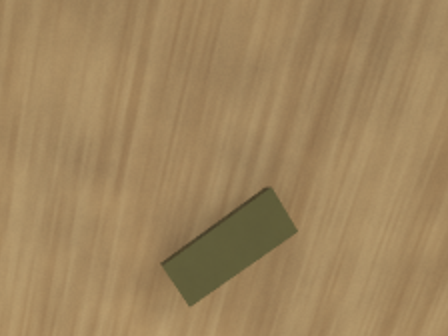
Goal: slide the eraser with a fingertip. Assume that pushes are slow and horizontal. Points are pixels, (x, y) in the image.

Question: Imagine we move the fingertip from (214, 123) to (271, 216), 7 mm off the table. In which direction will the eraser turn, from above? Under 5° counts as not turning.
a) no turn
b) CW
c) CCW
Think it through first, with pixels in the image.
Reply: In the image, it goes mostly down.
The center of mass is at (227, 248).
The push's line passes right of the center of mass.
Pushing down, right of the center of mass, turns it clockwise.
Answer: b
